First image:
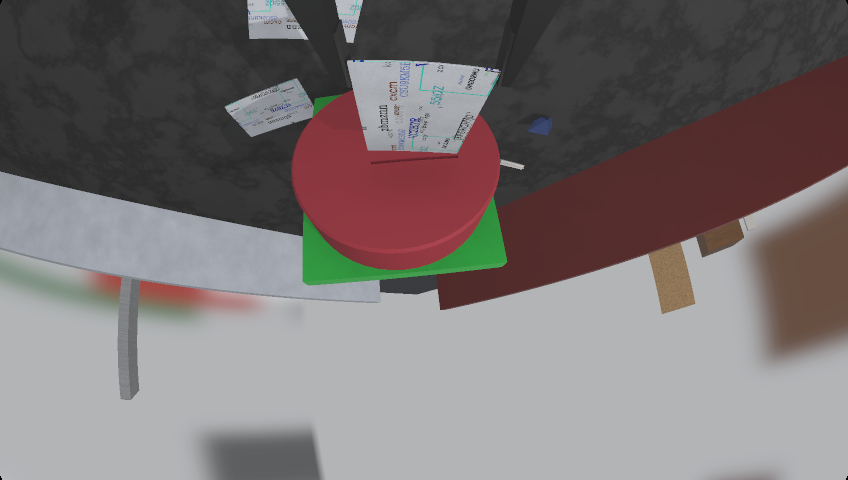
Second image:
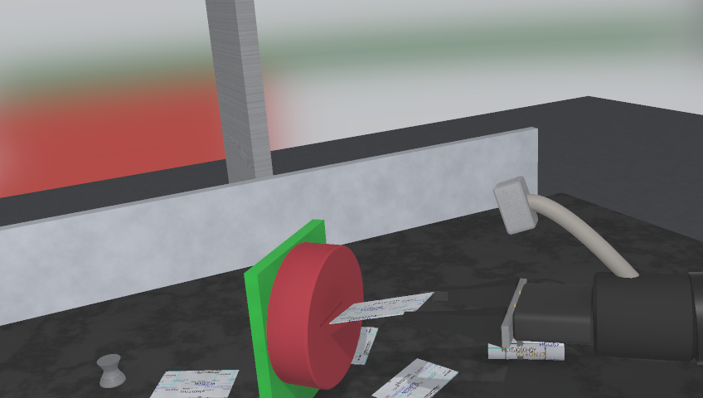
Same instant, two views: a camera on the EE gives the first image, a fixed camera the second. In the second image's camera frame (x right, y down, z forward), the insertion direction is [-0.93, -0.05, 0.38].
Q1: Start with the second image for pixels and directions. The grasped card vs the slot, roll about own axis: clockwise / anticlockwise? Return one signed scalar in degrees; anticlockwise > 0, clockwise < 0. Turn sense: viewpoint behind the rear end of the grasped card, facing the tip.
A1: -6
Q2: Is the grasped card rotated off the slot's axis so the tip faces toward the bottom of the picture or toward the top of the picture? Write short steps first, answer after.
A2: Tip at (341, 313)
50 mm back along its center line: (388, 307)
If it were straight, that would be at (391, 319)
The difference has a component of 12.1 px toward the top of the picture
At about 1.1 px/mm, that's 12.1 / 1.1 = 11.0 mm
Its rear end leans asin(11.0 / 50) = 13° that way, so its tip points toward the bottom of the picture
So: Down
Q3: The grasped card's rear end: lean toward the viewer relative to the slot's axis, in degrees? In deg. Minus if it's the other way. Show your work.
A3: If it were straight, the grasped card would be seen about 68° from end-on
It's seen about 60° from end-on
Its rear end leans 68 - 60 = 8° toward the viewer, so its tip points away from the viewer
So: 8
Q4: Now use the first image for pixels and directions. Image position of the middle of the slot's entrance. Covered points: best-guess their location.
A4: (414, 159)
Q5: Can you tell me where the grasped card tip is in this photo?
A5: (412, 150)
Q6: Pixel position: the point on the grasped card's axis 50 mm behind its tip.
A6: (418, 110)
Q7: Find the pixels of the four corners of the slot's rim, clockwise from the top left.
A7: (371, 161), (457, 155), (458, 157), (371, 164)
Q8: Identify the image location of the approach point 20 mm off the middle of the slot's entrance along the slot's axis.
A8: (415, 139)
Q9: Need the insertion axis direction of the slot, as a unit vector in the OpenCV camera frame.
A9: [-0.04, 0.34, 0.94]
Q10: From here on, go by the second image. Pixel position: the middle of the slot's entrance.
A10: (332, 313)
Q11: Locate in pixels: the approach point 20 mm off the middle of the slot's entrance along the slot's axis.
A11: (351, 315)
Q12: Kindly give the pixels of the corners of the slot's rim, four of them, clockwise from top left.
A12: (343, 299), (343, 301), (320, 327), (320, 325)
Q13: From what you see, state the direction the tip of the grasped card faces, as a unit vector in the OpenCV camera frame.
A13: [-0.87, 0.20, 0.46]
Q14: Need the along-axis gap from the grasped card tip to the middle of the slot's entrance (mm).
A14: 9.3 mm
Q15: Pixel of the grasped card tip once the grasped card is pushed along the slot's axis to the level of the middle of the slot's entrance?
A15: (332, 312)
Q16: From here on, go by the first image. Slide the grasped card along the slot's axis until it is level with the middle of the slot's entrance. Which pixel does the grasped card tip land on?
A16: (412, 159)
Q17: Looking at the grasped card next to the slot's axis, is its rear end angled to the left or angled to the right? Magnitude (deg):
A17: Right, 3°
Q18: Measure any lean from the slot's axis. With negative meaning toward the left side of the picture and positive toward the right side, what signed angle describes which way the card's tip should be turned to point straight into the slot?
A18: +3°
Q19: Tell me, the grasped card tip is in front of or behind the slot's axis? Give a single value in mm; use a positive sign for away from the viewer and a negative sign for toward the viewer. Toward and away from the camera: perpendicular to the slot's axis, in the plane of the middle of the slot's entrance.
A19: -0.3
